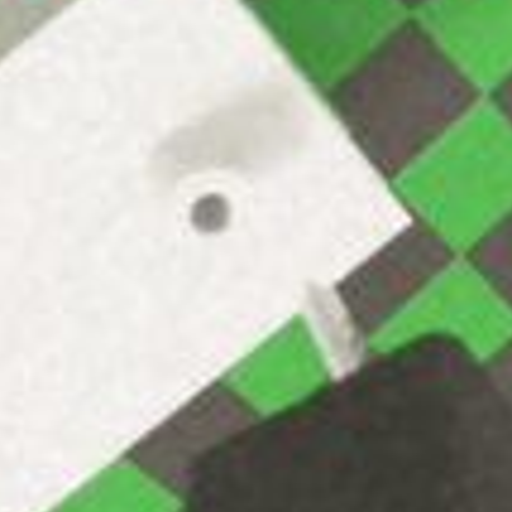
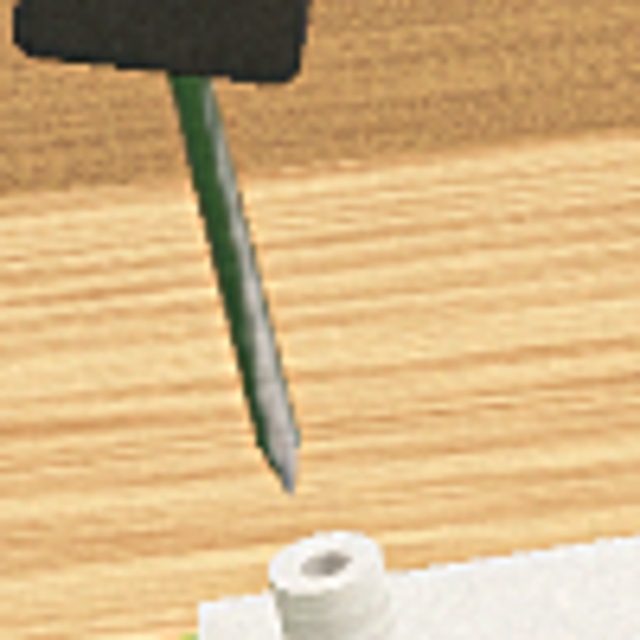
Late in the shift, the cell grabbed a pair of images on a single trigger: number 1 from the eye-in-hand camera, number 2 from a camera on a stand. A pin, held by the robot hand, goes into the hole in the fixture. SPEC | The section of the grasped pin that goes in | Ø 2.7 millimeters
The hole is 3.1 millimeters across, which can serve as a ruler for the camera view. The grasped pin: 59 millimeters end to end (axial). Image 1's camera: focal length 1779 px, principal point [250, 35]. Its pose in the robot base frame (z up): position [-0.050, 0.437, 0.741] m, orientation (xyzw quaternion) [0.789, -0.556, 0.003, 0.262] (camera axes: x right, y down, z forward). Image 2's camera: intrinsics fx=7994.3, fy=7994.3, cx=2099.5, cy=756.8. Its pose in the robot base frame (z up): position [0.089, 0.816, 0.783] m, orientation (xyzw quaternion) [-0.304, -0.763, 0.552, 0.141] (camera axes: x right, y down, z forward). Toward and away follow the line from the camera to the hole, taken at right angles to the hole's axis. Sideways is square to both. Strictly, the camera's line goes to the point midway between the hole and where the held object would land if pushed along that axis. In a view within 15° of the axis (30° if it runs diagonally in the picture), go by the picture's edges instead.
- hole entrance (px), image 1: [212, 215]
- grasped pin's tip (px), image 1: [308, 281]
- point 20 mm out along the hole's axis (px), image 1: [263, 335]
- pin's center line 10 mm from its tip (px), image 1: [339, 341]
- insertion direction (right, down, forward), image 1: [-0.17, -0.26, 0.95]
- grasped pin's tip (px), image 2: [291, 495]
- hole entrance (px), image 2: [323, 562]
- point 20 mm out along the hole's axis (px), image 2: [251, 273]
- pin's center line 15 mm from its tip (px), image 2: [239, 281]
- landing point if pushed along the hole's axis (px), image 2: [292, 497]
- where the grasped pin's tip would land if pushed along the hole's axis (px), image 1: [308, 280]
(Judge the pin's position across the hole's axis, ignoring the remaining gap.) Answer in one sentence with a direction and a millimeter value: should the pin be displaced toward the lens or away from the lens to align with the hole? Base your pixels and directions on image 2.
It should be displaced 8.6 mm toward the lens.
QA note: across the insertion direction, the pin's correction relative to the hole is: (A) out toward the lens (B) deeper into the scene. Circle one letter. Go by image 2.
A
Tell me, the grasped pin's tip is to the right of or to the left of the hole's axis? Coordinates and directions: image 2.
left
